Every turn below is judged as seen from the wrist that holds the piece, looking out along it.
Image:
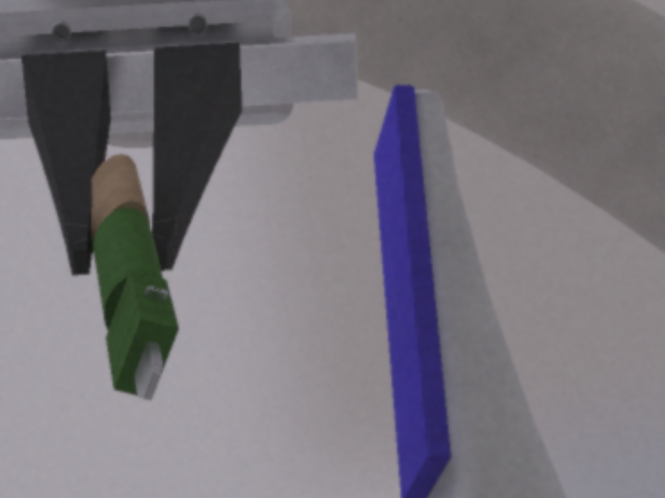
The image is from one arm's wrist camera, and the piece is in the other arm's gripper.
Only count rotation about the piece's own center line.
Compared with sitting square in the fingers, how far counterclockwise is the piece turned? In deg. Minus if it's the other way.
23
